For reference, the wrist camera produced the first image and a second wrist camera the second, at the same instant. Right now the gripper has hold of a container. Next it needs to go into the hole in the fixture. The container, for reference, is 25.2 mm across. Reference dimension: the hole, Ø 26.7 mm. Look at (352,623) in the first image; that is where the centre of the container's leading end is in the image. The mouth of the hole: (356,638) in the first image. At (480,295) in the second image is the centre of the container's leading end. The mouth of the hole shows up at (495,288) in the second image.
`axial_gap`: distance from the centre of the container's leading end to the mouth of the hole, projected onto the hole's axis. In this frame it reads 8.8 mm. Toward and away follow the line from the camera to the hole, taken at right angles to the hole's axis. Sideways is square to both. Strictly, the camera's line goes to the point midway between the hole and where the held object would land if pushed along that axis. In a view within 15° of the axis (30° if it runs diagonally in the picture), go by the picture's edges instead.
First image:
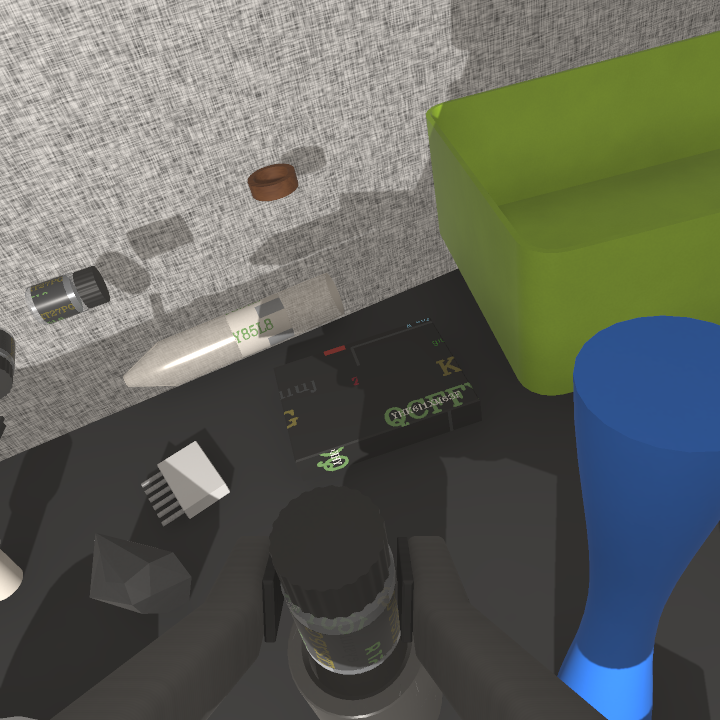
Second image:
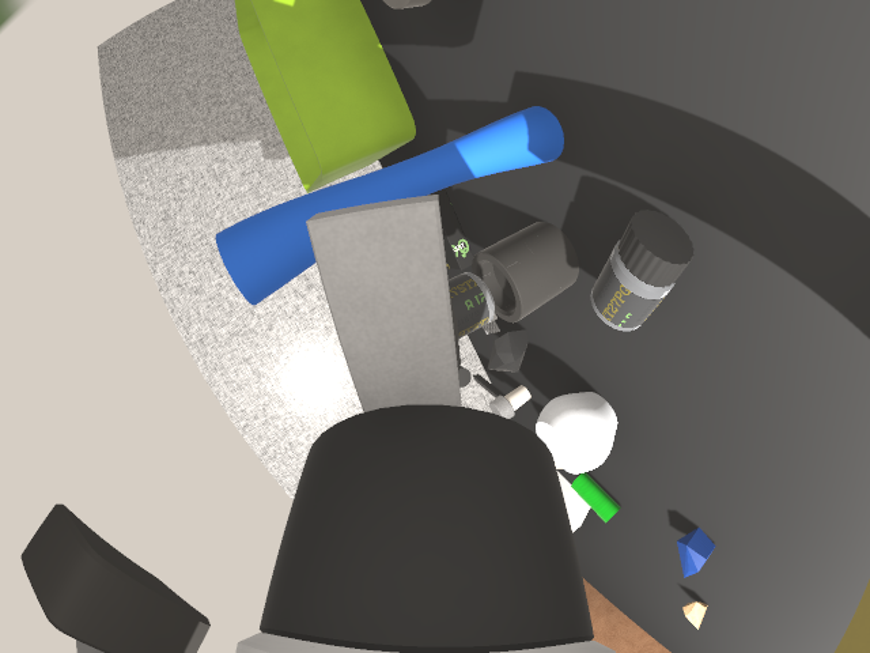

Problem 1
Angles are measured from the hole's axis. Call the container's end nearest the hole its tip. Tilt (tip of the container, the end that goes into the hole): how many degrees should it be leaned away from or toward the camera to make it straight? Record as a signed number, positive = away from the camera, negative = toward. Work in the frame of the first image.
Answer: -2.1°

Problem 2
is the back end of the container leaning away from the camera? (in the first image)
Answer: no

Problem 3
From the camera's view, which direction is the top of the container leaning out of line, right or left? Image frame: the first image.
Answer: Right
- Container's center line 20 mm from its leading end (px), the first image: (341,585)
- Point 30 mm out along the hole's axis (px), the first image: (330,583)
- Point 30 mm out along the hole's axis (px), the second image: (442,320)
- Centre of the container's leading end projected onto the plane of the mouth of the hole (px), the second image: (495,287)
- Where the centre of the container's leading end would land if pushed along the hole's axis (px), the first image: (359,638)

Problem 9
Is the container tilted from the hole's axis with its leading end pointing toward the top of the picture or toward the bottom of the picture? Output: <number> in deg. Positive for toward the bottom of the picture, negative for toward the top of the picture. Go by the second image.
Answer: 3.3

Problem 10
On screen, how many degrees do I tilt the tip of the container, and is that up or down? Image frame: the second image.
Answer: 3.3°, up
